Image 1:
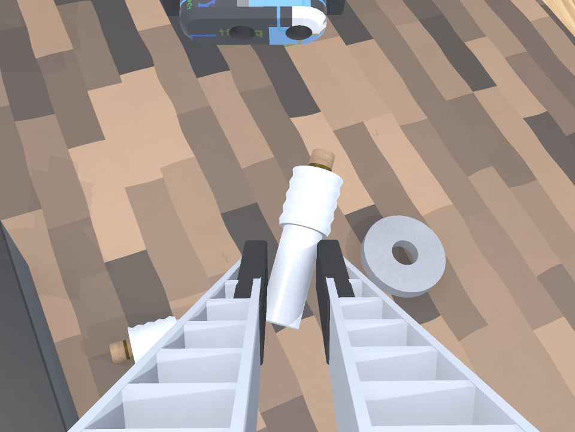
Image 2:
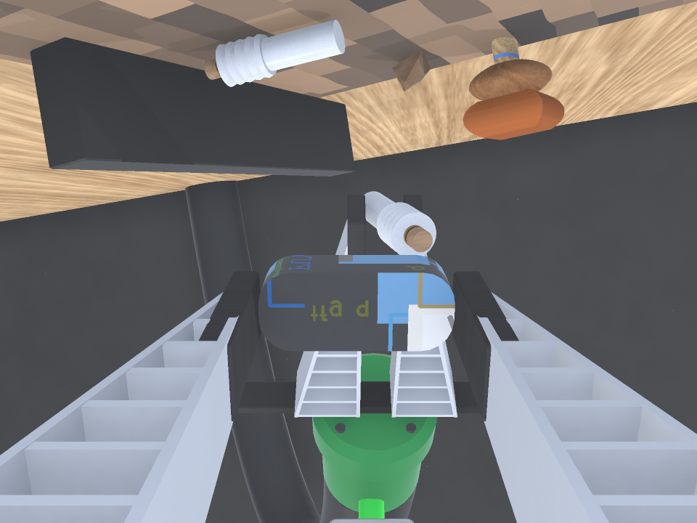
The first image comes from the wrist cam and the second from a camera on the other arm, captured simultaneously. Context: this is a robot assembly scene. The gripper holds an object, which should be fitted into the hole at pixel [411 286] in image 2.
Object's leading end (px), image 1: (323, 153)
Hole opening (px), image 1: (298, 32)
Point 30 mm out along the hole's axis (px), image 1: (300, 122)
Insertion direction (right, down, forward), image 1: [-0.01, -0.97, 0.23]
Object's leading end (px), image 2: (422, 241)
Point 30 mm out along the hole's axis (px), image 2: (402, 252)
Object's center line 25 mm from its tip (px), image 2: (395, 222)
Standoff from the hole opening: 39.7 mm
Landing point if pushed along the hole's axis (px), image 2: (438, 285)
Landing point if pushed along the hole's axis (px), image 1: (320, 33)
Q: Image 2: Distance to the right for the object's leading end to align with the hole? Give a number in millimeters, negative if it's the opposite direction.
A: -6.7
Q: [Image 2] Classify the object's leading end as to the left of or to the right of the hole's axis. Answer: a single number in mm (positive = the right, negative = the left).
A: 6.7
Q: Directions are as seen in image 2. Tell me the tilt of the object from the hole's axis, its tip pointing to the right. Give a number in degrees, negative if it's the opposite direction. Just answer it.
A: 15
